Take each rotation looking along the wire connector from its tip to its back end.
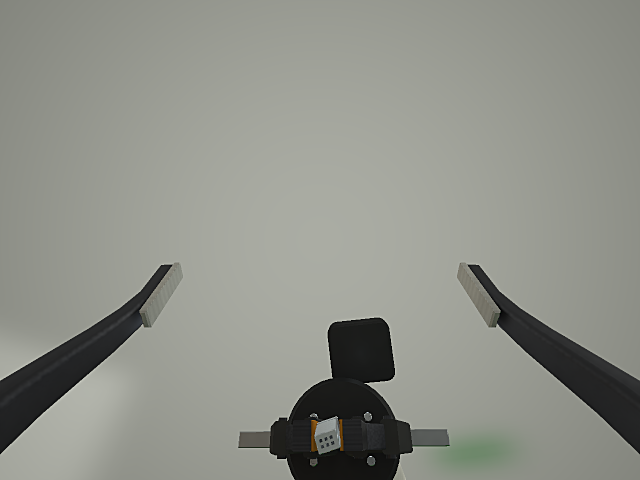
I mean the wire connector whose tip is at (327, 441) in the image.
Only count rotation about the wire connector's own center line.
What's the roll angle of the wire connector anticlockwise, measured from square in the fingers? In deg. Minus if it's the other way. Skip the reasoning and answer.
16
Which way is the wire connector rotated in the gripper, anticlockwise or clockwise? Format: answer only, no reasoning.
Anticlockwise
